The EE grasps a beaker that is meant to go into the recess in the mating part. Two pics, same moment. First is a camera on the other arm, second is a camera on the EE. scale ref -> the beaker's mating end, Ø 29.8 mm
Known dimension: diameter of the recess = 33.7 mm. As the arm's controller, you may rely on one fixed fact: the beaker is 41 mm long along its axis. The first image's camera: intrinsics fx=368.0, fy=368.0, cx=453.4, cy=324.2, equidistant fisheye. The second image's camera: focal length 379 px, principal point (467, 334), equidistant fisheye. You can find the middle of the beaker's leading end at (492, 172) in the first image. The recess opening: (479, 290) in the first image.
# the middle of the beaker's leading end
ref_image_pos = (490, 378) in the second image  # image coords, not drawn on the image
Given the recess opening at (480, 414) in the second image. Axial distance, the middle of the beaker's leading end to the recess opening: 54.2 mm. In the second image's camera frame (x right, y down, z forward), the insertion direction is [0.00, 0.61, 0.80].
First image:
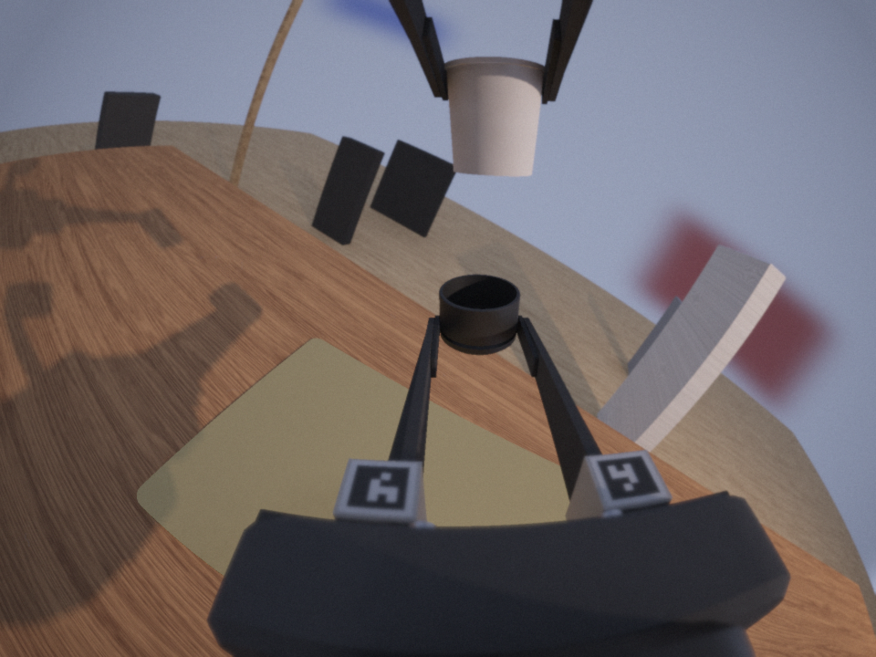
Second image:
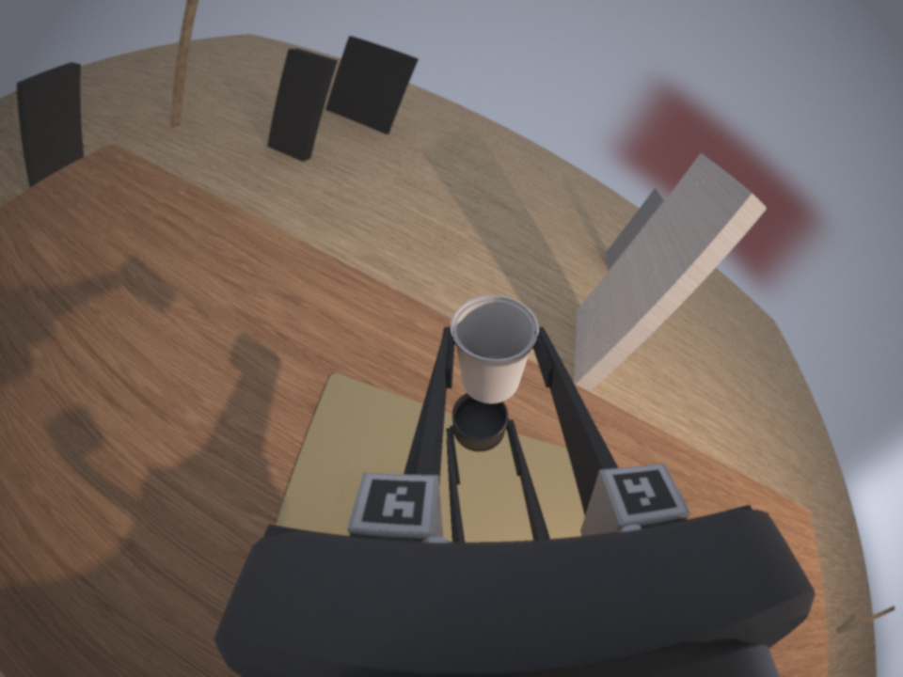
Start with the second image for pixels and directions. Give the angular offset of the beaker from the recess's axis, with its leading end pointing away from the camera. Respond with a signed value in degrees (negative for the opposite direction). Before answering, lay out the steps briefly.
Leading end at (490, 378)
30 mm back along its center line: (493, 342)
If it were straight, that would be at (493, 344)
The difference has a component of 2.9 px away from the camera
At about 1.77 px/mm, that's 2.9 / 1.77 = 1.6 mm
Its tail end leans asin(1.6 / 30) = 3° that way, so its leading end points towards the camera
Answer: -3
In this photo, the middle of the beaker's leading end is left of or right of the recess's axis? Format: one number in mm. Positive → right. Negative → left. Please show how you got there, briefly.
Leading end at (490, 378), recess at (480, 414)
Gap along the axis ≈ 54.2 mm
Pushed straight in, it lands at (486, 421)
Its miss has a component of 6.7 px right
Scale that way ≈ 1.55 px/mm
Offset = 6.7 / 1.55 = 4.3 mm
Answer: 4.3
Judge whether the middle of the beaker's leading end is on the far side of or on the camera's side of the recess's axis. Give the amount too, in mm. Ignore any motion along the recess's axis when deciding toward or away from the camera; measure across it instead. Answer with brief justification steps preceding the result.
The second image: leading end at (490, 378), recess at (480, 414)
The first image: leading end at (492, 172), recess at (479, 290)
Let g be the gap along the axis, d the offset away from the second image's camera, and s the offset to the right in the second image
s ≈ 4.3 mm
In the second image it looks 18.8 mm out along the axis: 0.43 g + 0.9 d - 0.02 s = 18.8
In the first image it looks 46.0 mm out along the axis: 0.89 g + 0.45 d - 0.07 s = 46.0
Solving: g = 54.6 mm, d = -5.1 mm
Answer: 5.1 mm to the camera's side
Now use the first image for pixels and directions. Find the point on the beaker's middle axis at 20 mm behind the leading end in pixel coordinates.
(494, 121)
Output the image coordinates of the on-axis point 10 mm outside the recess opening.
(480, 270)
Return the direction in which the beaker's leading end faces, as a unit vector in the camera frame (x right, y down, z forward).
[-0.01, 0.87, 0.49]
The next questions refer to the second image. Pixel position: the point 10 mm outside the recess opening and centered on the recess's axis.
(480, 407)
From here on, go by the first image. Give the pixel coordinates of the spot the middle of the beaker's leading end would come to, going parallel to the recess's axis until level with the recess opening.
(487, 296)
